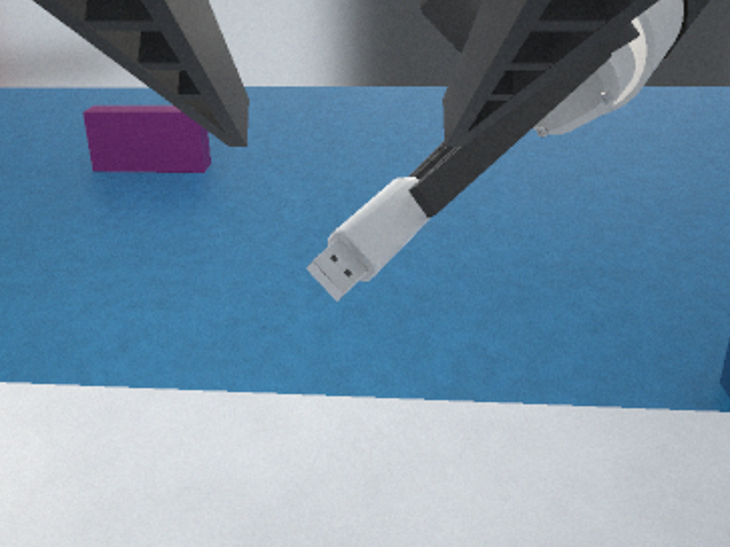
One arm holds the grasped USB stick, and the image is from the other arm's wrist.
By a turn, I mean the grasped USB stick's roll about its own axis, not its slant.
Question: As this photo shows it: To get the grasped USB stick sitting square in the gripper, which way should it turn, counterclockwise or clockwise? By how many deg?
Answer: 12° clockwise
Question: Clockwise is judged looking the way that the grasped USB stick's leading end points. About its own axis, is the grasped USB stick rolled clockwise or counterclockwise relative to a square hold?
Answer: Clockwise
